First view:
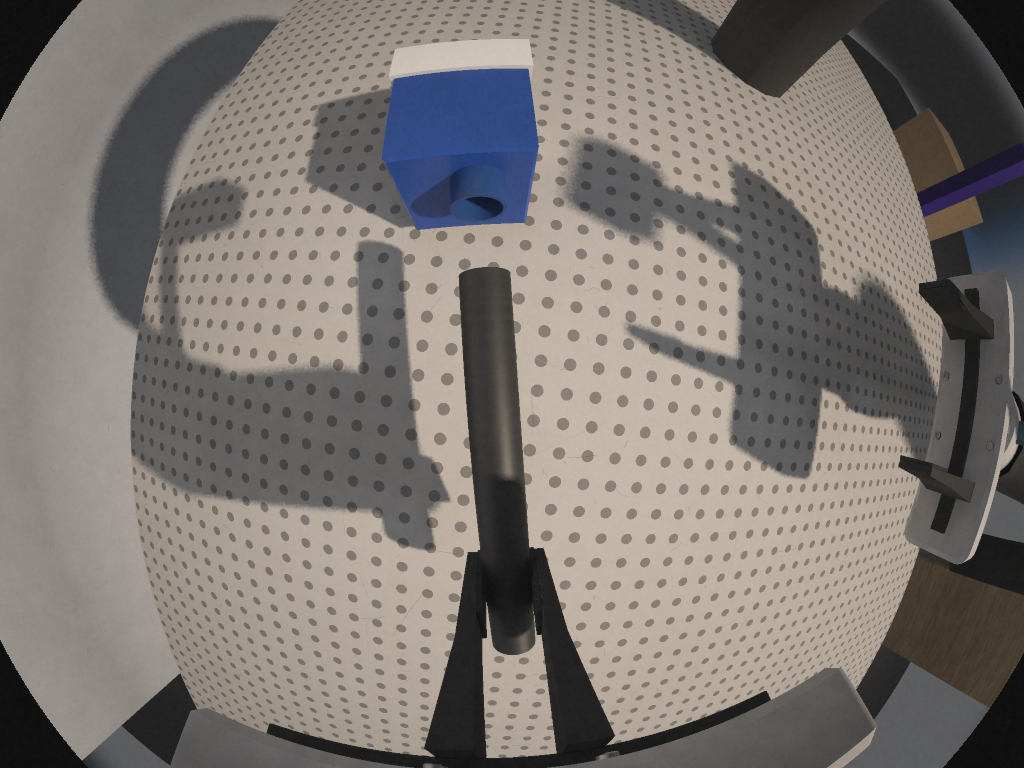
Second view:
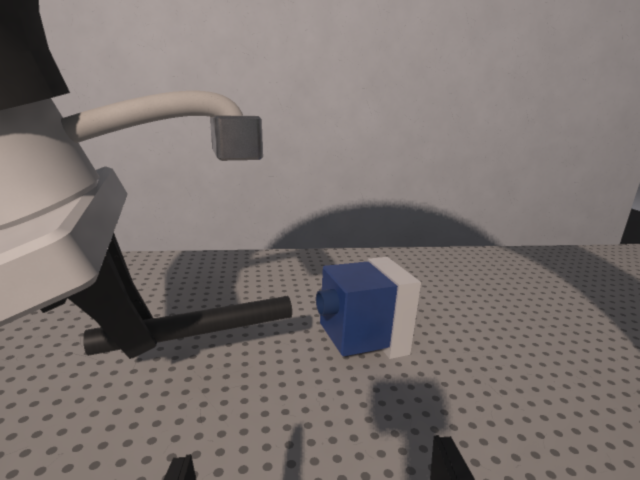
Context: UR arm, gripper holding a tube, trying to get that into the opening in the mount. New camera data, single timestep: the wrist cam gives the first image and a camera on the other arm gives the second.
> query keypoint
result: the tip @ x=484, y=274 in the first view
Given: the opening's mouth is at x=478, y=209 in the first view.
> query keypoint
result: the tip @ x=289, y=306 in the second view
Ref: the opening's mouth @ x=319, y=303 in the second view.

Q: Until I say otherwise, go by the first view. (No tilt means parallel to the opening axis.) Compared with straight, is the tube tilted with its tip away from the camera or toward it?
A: It's tilted with its tip toward the camera.

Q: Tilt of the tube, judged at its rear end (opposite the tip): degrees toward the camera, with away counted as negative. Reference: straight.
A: -2°

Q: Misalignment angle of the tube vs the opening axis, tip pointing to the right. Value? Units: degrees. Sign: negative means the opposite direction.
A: -1

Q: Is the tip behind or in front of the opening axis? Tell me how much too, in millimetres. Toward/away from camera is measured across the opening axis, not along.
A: In front, 2 mm
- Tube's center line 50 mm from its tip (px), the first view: x=495, y=433
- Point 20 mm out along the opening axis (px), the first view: x=480, y=262
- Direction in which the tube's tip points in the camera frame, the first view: [-0.07, -1.00, -0.01]
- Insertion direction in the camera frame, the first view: [-0.06, -1.00, 0.03]
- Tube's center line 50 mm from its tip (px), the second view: x=220, y=318
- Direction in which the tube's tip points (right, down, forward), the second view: [0.93, -0.12, 0.35]
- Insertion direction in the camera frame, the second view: [0.93, -0.08, 0.35]
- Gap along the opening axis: 25 mm
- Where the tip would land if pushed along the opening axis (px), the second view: x=320, y=302
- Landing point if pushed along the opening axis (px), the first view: x=481, y=206

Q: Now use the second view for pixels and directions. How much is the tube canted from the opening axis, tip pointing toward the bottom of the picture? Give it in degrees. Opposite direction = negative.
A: -2

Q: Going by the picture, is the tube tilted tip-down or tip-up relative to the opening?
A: tip-up
